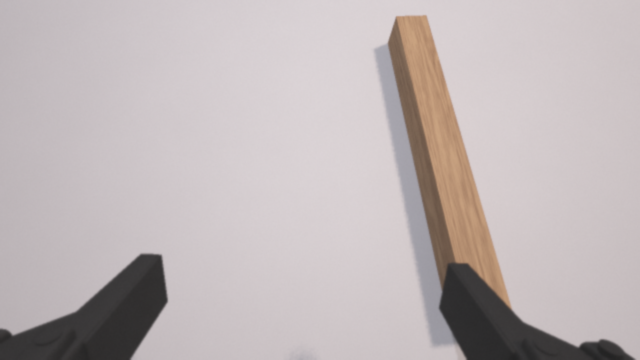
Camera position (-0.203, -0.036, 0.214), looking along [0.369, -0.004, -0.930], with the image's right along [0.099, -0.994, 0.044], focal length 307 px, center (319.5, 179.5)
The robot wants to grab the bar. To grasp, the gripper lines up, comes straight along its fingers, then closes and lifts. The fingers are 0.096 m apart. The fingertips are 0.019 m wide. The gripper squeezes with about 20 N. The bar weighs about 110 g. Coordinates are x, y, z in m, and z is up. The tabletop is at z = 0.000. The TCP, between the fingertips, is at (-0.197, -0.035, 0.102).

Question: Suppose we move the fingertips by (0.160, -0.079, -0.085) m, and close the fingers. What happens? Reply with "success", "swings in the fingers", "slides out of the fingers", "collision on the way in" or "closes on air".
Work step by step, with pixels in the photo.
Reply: Open fingertips: (367, 85) and (487, 90)
Their height above the table: 0.017 m
Way in: clear.
The fingers overlap it by 0.023 m from their tips.
Width at the pads: 0.028 m
Once gripped, the pads press on it head-on.
Weight: about 110 g
Center of mass: (436, 150)
The pads can hold that.
Answer: success
